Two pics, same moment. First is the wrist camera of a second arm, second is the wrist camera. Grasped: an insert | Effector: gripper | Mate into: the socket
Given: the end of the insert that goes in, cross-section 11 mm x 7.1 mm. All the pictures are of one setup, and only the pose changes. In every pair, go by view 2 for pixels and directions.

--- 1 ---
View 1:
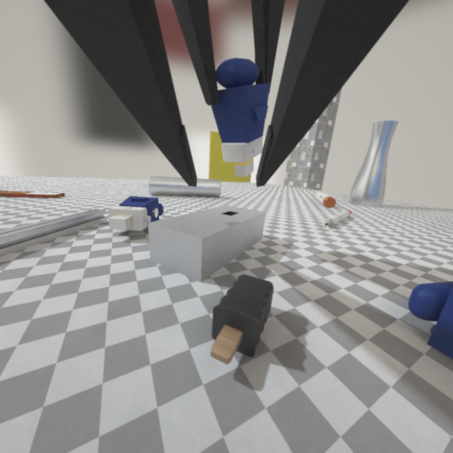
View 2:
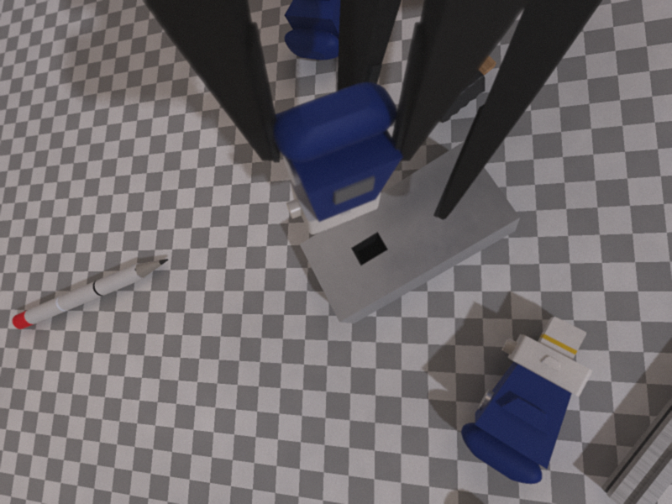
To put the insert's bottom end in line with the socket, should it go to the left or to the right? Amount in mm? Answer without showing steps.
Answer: right, 5.0 mm

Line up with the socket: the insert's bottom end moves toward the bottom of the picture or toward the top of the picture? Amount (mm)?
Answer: down, 6.4 mm

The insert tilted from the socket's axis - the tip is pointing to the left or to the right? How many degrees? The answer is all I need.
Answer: left, 17°

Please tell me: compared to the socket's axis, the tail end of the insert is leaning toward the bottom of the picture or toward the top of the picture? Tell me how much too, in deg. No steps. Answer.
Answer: up, 10°

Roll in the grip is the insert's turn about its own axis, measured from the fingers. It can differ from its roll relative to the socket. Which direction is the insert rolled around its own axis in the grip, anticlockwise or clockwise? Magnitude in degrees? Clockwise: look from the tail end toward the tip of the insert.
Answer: anticlockwise, 24°

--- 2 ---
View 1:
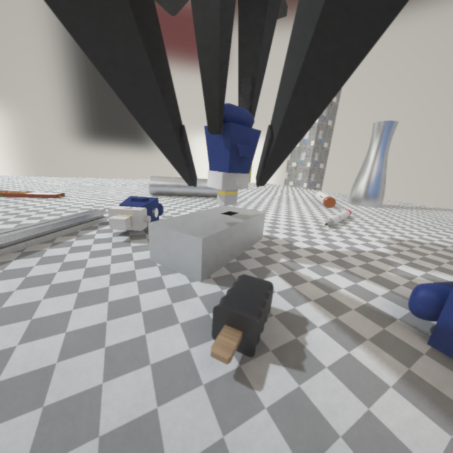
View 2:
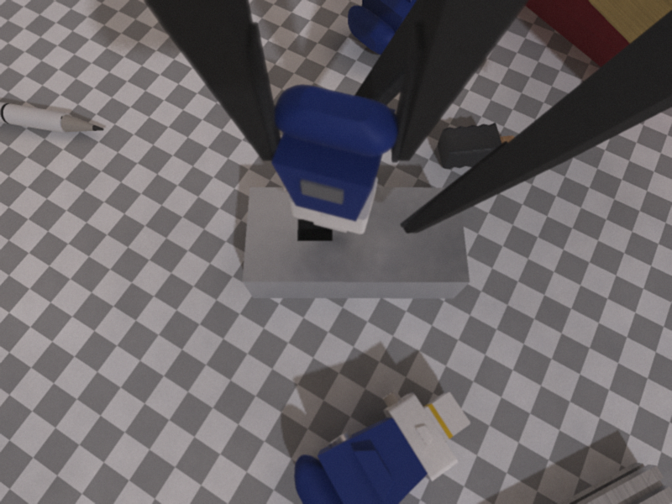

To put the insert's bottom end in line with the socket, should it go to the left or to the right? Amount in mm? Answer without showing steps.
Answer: left, 6.2 mm

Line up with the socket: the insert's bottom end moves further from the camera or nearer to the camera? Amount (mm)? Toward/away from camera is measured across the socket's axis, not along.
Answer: nearer, 0.2 mm

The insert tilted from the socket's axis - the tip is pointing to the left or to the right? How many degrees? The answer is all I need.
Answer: left, 1°

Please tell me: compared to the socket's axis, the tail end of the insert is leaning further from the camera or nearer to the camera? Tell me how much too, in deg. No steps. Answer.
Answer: further, 2°

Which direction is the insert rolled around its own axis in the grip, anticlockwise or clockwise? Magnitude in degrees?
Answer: clockwise, 16°

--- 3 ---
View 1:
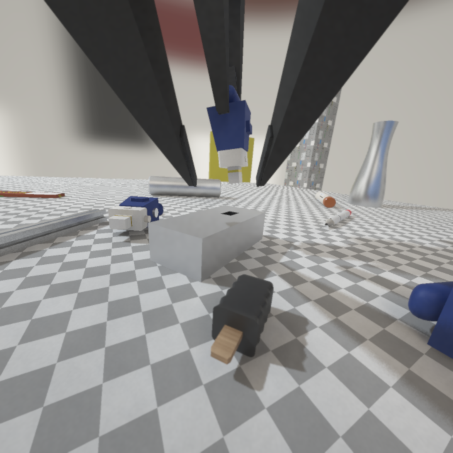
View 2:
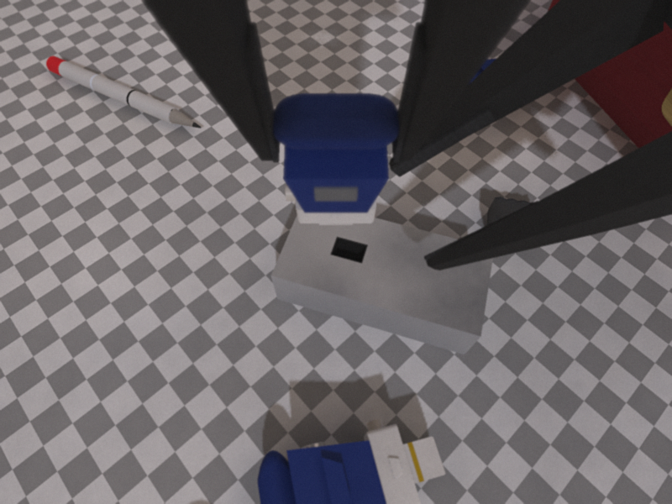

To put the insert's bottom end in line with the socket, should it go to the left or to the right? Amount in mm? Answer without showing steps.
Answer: right, 5.1 mm

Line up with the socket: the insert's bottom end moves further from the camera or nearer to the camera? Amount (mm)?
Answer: nearer, 1.2 mm

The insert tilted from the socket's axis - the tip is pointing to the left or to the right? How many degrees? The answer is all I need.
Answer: 0°

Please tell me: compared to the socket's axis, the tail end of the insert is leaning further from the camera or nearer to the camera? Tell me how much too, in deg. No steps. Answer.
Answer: nearer, 9°

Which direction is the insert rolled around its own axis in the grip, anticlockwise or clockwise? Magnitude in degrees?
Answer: 0°

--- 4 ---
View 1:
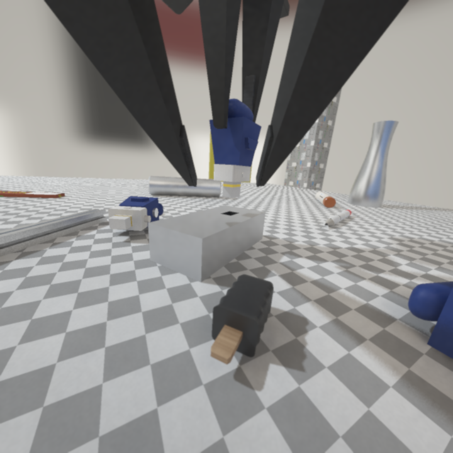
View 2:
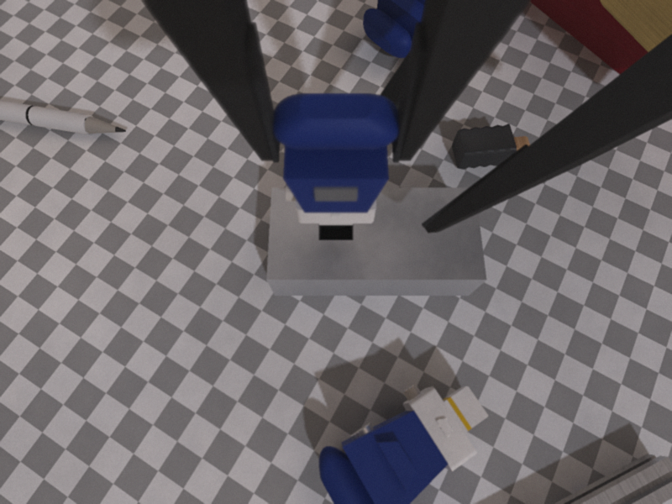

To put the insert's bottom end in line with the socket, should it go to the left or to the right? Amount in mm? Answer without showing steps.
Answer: 0.0 mm

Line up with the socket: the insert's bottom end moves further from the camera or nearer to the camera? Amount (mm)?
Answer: 0.0 mm

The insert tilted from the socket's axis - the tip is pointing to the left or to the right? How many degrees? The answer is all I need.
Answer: 0°

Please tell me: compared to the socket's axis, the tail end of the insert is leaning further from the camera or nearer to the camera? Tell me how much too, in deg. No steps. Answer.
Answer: 0°

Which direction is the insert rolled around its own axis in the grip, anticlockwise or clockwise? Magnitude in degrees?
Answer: 0°
